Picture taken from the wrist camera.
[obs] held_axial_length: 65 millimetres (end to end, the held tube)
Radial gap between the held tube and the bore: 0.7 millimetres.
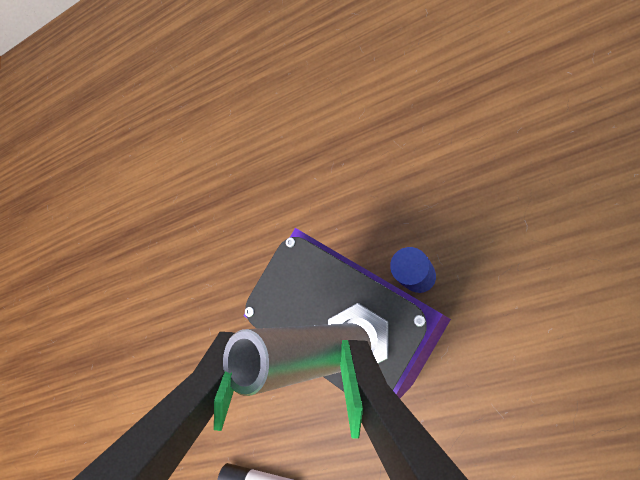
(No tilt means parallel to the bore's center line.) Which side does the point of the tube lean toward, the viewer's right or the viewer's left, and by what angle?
The viewer's right, 19°

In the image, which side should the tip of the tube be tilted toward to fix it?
Left

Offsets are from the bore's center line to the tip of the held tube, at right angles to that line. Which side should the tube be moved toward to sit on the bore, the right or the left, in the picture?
left

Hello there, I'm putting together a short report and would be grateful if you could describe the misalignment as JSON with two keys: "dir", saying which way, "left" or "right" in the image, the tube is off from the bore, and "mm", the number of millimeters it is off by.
{"dir": "right", "mm": 1.6}

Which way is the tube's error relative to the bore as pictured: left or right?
Right

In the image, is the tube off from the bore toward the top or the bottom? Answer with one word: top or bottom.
bottom

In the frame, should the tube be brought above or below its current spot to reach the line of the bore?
Above
